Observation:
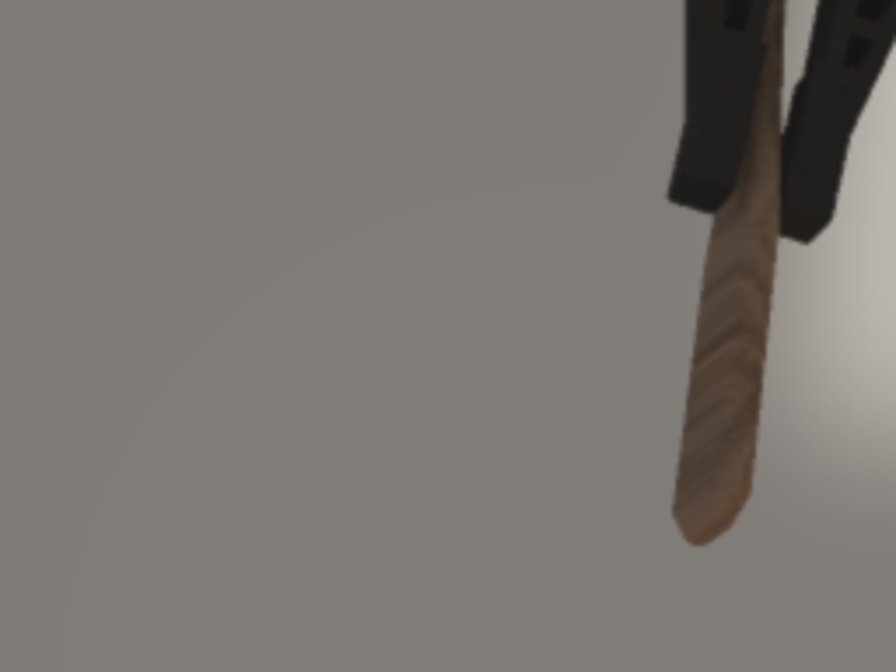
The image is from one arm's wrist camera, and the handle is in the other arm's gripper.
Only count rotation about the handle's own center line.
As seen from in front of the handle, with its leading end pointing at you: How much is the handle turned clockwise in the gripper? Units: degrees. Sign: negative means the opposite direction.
+18
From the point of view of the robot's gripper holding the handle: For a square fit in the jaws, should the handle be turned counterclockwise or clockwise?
Clockwise
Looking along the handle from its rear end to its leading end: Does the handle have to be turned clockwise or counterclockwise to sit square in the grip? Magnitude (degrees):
Clockwise, 18°
